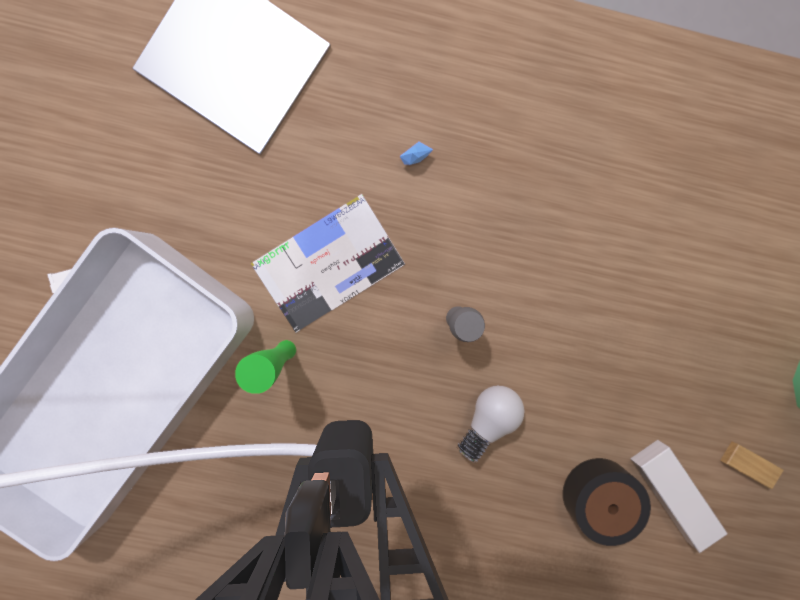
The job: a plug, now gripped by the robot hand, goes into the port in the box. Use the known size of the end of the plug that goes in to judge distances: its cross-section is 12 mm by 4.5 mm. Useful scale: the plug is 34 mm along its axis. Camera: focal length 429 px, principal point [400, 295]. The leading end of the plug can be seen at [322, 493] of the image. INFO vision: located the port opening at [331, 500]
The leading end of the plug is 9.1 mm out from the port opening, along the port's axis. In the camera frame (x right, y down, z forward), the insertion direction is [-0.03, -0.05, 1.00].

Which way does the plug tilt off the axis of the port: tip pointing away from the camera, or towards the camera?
away

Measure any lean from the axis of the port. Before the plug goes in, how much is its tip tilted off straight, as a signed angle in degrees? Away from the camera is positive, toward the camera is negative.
+5°

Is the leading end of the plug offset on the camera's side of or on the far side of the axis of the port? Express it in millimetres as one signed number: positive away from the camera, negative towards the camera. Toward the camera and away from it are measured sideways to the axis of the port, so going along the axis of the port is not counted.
-6.3

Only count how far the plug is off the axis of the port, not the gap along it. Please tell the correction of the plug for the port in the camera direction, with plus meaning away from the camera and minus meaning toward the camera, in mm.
+6.3 mm

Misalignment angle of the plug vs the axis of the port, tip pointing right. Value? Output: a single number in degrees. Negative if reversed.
1

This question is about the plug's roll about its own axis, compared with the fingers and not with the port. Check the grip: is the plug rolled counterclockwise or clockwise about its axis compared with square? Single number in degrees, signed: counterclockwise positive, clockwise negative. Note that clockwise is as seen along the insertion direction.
0

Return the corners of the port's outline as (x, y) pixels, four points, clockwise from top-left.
[322, 481], [338, 480], [340, 519], [324, 520]

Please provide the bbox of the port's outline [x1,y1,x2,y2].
[322, 480, 340, 520]

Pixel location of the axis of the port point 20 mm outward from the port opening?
[321, 539]

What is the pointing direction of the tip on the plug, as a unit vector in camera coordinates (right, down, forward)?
[-0.03, 0.05, 1.00]

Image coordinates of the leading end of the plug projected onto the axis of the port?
[327, 516]

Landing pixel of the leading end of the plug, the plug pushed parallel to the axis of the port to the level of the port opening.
[327, 478]
